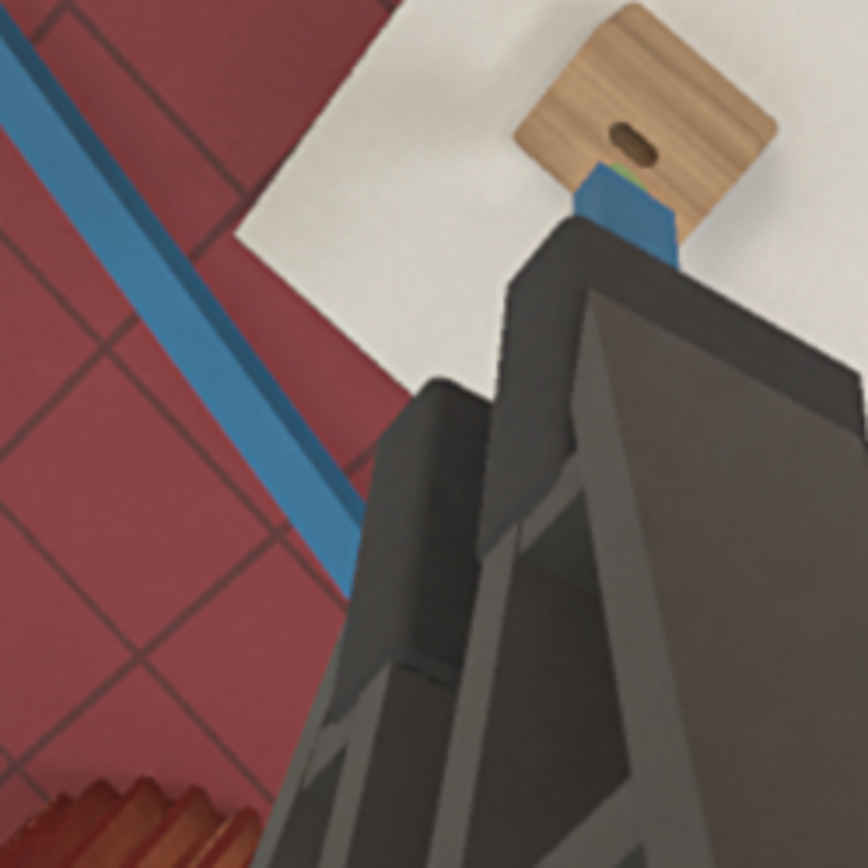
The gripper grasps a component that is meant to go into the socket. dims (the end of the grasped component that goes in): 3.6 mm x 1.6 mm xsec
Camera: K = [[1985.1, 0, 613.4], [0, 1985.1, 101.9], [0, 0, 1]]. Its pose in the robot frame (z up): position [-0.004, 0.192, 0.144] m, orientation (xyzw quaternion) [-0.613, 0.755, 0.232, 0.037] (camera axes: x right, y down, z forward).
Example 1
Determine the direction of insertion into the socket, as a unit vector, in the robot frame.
[0.00, 0.00, -1.00]

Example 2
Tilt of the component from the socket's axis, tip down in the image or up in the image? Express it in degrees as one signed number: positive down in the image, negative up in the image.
-3

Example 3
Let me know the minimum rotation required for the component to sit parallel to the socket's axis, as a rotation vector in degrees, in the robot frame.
[-19, 8, 0]

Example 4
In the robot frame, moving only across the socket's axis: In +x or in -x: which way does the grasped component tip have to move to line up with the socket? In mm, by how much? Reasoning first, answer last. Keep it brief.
Move right ≈ -2.1 mm, along [-0.26, -0.96, 0.00]
Move down in the image ≈ 1.0 mm, along [-0.96, 0.26, 0.00]
x: -2.1 × -0.26 + 1.0 × -0.96 = -0.4 mm
So: -x, 0.4 mm

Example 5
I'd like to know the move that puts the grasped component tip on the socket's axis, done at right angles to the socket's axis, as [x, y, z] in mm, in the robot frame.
[-0.5, 2.3, 0.0]

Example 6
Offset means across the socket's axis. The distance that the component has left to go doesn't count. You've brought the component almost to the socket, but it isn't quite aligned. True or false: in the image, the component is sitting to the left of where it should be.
False

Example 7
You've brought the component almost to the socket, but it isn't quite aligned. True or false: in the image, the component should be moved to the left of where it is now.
True

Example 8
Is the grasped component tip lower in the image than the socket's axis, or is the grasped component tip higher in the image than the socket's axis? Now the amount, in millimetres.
higher, 1.0 mm

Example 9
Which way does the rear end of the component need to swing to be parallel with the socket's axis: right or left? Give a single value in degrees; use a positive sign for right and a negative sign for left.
-21

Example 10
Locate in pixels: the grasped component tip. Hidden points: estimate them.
(622, 172)

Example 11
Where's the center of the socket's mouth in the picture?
(632, 146)

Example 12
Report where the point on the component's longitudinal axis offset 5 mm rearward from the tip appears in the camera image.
(624, 204)

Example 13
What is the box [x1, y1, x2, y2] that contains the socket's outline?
[607, 122, 656, 169]

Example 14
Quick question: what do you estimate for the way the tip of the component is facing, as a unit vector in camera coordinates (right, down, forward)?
[-0.01, -0.37, 0.93]

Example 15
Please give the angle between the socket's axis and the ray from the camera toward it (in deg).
28°

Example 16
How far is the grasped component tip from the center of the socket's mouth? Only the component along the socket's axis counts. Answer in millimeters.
7.7 mm

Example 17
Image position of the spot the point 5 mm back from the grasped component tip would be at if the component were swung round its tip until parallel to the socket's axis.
(596, 199)

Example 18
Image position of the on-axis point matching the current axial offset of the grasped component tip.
(593, 183)

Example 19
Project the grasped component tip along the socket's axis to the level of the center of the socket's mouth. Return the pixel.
(660, 135)
